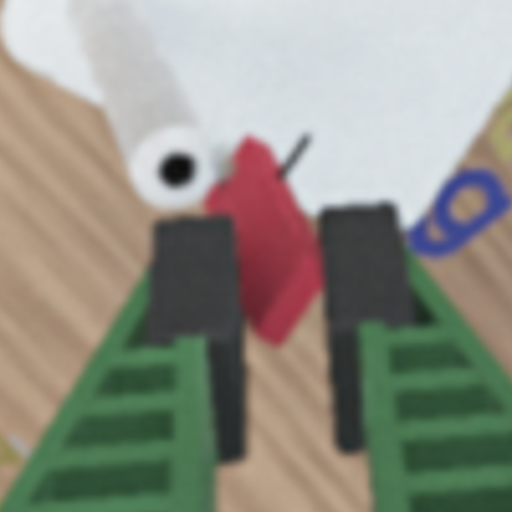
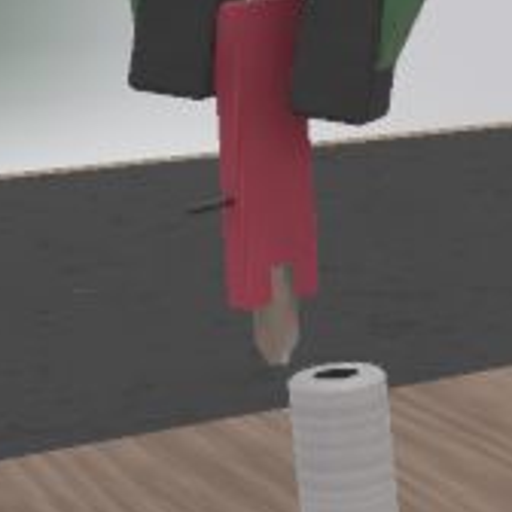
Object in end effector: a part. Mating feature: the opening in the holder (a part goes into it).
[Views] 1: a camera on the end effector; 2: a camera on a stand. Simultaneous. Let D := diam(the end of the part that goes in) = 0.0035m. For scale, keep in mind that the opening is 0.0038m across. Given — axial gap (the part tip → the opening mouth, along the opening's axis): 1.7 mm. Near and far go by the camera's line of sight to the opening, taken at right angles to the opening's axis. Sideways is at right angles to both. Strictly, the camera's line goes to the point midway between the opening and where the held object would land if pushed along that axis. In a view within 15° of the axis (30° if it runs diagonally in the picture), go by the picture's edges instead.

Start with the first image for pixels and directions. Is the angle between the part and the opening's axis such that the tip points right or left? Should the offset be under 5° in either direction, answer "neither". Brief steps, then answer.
Tip at (225, 149)
20 mm back along its center line: (269, 249)
If it were straight, that would be at (278, 248)
The difference has a component of 8.8 px left
At about 12.74 px/mm, that's 8.8 / 12.74 = 0.7 mm
Its back end leans asin(0.7 / 20) = 2° that way, so its tip points right
=> neither
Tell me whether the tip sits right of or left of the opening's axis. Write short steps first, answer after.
Tip at (225, 149), opening at (177, 169)
Gap along the axis ≈ 1.7 mm
Pushed straight in, it lands at (221, 142)
Its miss has a component of 52.0 px right
Scale that way ≈ 11.26 px/mm
Offset = 52.0 / 11.26 = 4.6 mm
=> right
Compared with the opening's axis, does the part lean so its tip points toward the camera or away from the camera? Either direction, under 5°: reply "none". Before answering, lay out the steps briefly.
If it were straight, the part would be seen about 26° from end-on
It's seen about 25° from end-on
Its back end leans 26 - 25 = 1° toward the camera, so its tip points away from the camera
=> none
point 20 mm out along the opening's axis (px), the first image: (224, 270)
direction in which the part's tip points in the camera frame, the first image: [-0.24, -0.37, 0.90]
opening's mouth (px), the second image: (336, 373)
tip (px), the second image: (278, 362)
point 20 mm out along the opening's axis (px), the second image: (313, 128)
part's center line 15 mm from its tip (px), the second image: (267, 177)
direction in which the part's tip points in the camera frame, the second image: [0.05, 0.98, 0.21]
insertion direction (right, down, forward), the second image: [0.09, 0.98, 0.20]
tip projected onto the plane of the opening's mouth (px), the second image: (280, 382)
